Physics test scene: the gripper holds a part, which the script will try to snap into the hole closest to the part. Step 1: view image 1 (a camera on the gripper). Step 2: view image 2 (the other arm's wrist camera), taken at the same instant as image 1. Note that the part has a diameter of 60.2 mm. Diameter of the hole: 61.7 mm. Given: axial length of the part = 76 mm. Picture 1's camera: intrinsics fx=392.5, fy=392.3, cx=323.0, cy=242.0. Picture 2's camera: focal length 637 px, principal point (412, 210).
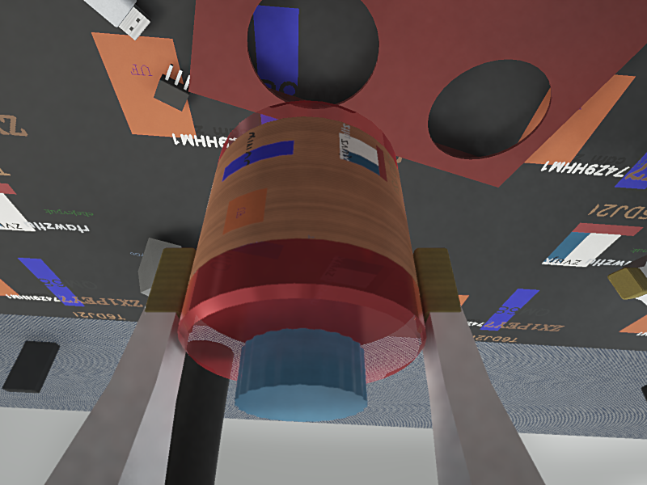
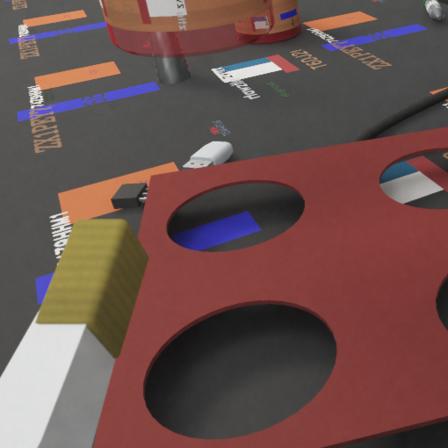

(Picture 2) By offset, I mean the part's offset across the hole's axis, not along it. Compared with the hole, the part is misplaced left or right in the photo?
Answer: Right
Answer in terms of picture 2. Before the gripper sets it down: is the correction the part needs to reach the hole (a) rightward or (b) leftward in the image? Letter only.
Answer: b
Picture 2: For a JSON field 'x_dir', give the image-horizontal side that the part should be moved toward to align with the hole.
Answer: left
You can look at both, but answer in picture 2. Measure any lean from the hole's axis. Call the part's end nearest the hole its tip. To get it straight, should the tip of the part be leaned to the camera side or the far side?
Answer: Lean it 2° to the camera side.
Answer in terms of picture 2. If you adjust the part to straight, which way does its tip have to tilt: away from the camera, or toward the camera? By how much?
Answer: Toward the camera, 2 degrees
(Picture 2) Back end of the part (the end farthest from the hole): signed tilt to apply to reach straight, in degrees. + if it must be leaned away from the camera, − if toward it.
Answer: 2°
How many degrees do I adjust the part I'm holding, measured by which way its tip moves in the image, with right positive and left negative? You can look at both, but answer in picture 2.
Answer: 2°
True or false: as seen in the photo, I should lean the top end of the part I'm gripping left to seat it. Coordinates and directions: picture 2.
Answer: True
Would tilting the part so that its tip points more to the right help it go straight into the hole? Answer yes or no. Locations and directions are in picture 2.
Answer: yes
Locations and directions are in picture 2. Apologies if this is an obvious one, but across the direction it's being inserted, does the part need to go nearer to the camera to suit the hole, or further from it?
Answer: further
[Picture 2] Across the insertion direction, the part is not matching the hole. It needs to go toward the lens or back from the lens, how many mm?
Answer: Back from the lens, 2.5 mm.
